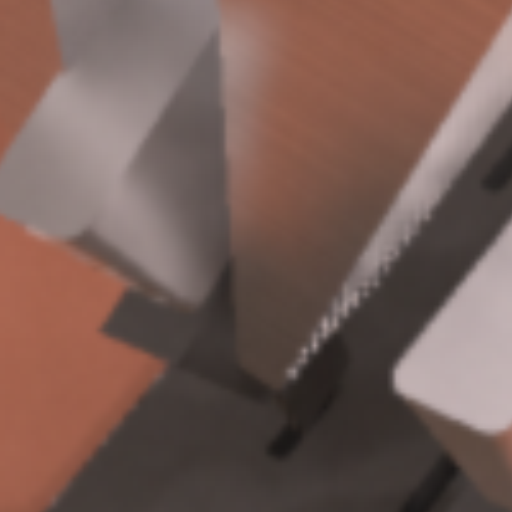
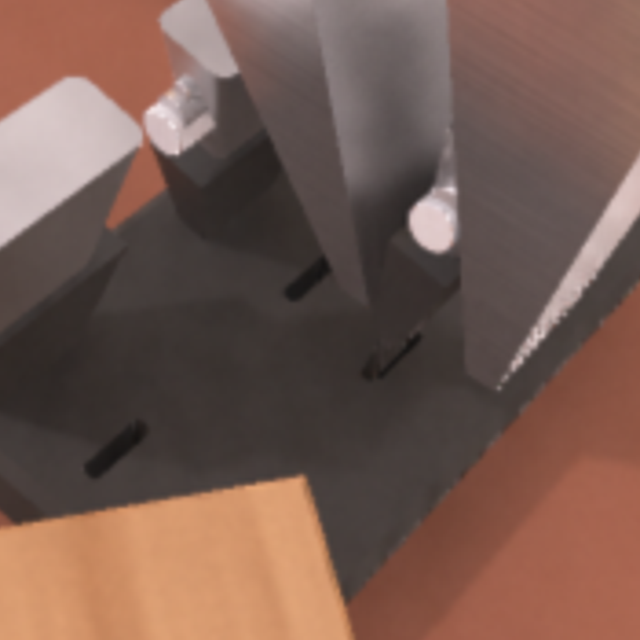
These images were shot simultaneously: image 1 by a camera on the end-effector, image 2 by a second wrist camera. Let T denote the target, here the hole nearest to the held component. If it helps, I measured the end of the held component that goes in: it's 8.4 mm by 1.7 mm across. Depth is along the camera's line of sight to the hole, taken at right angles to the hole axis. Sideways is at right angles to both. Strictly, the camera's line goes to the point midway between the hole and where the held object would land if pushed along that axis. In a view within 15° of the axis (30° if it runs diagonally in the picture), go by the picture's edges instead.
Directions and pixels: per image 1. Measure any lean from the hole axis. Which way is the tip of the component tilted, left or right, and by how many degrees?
Right, 8 degrees
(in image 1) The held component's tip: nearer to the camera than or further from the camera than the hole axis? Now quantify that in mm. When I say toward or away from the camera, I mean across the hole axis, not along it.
1.5 mm further
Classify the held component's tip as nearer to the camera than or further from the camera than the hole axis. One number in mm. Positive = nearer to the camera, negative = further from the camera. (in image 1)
-1.5
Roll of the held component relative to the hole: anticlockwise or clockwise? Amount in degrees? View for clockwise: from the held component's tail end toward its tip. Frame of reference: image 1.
2° anticlockwise
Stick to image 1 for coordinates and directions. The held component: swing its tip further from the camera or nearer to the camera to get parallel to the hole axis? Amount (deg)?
6° nearer
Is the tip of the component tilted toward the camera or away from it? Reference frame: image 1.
away
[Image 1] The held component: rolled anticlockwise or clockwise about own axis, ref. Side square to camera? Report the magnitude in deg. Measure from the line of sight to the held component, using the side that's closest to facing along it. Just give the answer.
30° anticlockwise
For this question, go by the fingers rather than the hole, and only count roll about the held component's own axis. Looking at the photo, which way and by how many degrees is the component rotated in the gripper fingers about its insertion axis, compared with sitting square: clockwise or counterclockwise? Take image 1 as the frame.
counterclockwise, 6°
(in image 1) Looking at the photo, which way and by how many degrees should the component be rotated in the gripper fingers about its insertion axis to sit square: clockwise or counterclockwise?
clockwise, 6°
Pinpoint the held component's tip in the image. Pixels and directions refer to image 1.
[322, 392]
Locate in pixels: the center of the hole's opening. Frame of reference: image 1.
[304, 419]
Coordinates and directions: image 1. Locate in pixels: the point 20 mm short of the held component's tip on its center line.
[246, 270]
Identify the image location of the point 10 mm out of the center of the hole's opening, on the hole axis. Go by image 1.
[280, 347]
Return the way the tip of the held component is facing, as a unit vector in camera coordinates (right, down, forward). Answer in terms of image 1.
[0.31, 0.32, 0.89]
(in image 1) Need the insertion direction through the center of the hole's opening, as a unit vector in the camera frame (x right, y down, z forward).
[0.20, 0.46, 0.86]
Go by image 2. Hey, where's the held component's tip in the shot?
[382, 360]
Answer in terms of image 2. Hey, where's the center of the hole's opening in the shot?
[395, 352]
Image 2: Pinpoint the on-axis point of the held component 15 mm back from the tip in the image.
[429, 282]
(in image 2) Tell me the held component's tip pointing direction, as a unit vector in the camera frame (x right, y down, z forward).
[-0.43, 0.43, 0.79]
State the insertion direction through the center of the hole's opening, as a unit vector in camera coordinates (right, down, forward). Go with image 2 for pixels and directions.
[-0.33, 0.33, 0.89]
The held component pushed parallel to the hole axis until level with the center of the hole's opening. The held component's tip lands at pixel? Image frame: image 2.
[380, 364]
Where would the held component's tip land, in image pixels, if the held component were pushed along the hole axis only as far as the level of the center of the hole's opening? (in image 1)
[324, 397]
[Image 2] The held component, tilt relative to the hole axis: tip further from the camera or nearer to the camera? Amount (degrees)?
10° nearer
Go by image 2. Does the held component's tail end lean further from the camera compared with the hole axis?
yes
